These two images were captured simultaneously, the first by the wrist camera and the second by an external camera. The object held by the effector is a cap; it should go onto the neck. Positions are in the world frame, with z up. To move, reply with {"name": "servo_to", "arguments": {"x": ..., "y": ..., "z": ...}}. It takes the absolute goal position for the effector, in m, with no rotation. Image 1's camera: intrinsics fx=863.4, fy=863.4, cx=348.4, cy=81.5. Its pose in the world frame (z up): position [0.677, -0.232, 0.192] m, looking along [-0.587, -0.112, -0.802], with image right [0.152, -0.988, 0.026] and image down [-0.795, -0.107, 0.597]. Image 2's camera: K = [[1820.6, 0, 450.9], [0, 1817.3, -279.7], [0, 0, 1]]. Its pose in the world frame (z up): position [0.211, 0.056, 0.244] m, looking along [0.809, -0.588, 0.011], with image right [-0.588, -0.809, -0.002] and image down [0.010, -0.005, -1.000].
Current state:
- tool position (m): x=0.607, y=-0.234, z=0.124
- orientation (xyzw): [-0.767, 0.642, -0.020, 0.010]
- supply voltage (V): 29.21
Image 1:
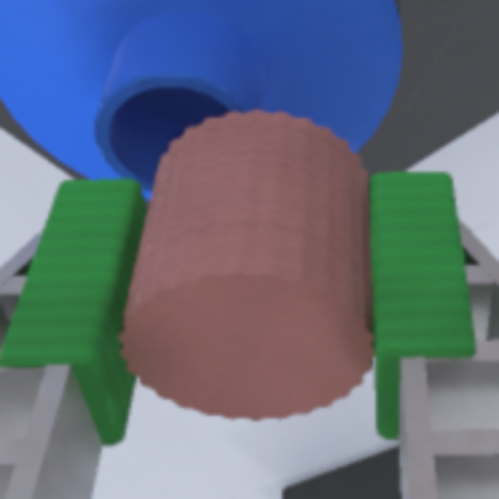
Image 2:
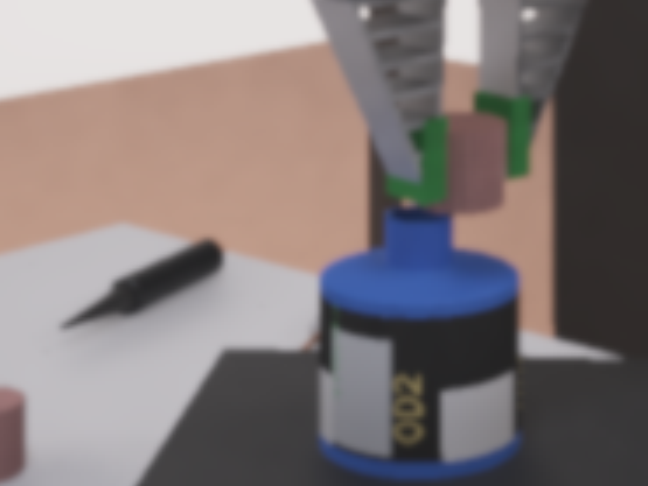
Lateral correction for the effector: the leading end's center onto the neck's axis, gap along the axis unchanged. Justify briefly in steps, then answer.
Now at x=0.607, y=-0.234, z=0.124
Move by x=0.004, y=0.010, z=0.000
x: 0.607 + 0.004 = 0.611
y: -0.234 + 0.010 = -0.224
z: 0.124 + 0.000 = 0.124
So: {"name": "servo_to", "arguments": {"x": 0.611, "y": -0.224, "z": 0.124}}
